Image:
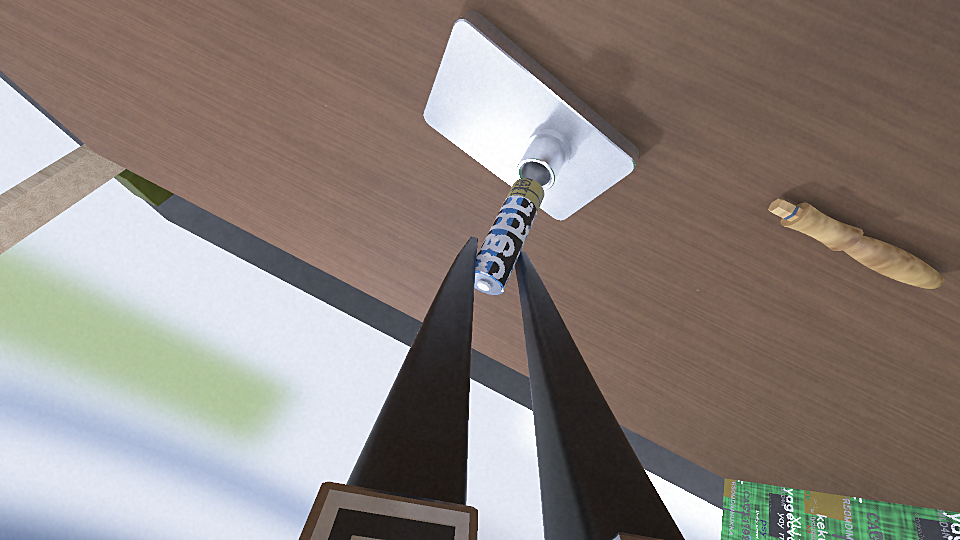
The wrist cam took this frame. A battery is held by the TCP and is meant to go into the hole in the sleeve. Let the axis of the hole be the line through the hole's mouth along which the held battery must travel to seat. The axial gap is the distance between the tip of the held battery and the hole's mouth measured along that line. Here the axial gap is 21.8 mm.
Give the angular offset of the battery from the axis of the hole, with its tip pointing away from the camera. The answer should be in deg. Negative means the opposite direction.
+2

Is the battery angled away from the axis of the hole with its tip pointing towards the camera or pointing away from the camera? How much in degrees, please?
away, 2°

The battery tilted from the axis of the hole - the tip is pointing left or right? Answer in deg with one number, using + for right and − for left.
-2

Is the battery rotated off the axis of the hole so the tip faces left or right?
left

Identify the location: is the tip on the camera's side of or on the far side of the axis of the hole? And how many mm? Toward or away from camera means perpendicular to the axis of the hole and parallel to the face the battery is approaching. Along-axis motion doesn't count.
camera's side, 12 mm
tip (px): (528, 190)
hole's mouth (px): (535, 175)
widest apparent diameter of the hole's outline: 30 px
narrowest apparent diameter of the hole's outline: 23 px
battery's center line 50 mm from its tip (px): (484, 284)
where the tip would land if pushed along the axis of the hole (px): (545, 159)
